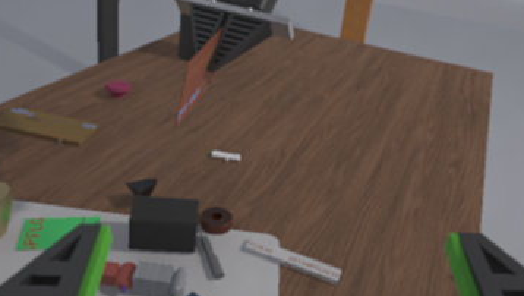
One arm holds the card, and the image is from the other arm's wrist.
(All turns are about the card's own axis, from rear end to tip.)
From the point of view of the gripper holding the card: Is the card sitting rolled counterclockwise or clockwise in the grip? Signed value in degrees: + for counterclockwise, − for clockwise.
+8.5
